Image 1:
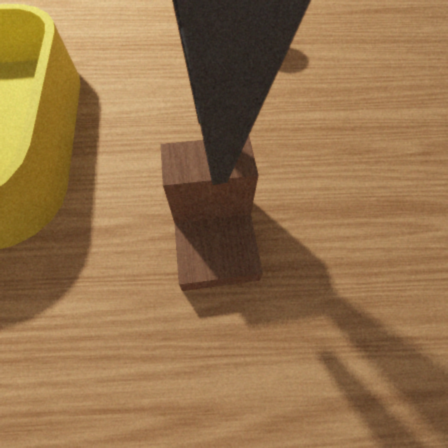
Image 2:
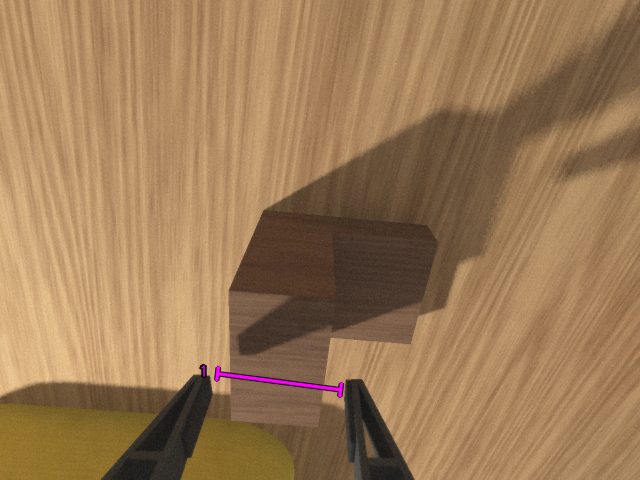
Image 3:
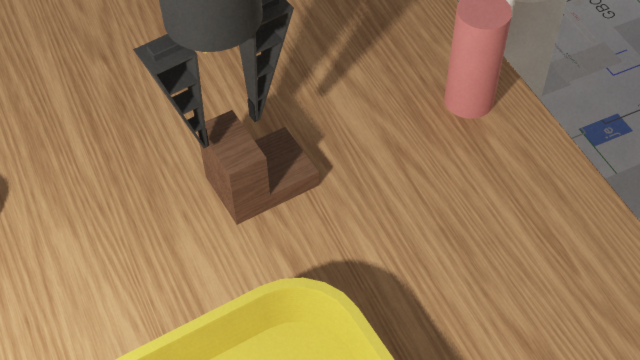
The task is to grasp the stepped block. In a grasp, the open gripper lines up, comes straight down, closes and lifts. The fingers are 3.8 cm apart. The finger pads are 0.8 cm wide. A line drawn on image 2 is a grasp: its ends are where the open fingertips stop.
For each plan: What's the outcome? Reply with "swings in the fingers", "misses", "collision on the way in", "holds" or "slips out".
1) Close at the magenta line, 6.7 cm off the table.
misses
